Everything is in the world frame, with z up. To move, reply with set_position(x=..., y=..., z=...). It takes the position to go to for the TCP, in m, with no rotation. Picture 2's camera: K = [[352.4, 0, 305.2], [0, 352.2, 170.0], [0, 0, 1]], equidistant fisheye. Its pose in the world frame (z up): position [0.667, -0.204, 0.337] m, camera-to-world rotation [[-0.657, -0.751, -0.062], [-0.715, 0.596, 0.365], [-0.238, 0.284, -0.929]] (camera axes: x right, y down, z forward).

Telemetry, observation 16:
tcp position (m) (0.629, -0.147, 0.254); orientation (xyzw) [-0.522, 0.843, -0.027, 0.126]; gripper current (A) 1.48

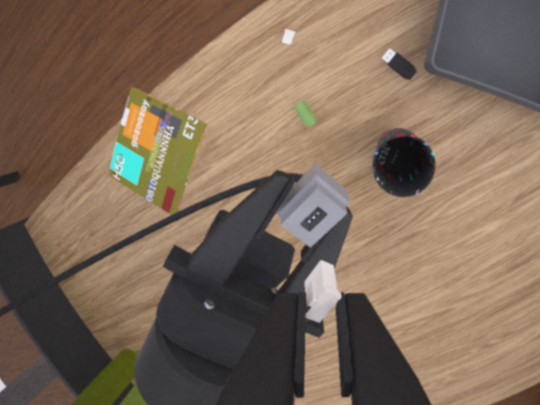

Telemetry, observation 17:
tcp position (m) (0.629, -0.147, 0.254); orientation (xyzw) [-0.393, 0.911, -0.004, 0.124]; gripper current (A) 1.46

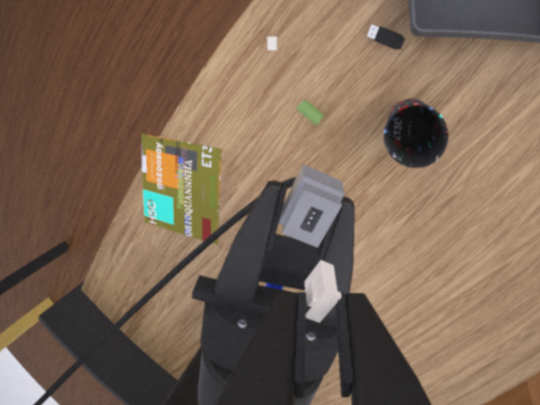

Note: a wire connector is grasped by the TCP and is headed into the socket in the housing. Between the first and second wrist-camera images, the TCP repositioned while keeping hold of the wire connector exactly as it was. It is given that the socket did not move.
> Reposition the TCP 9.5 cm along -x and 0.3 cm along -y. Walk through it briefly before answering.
Now at (0.629, -0.147, 0.254)
Move by (-0.095, -0.003, 0.000)
x: 0.629 - 0.095 = 0.534
y: -0.147 - 0.003 = -0.150
z: 0.254 + 0.000 = 0.254
=> set_position(x=0.534, y=-0.150, z=0.254)
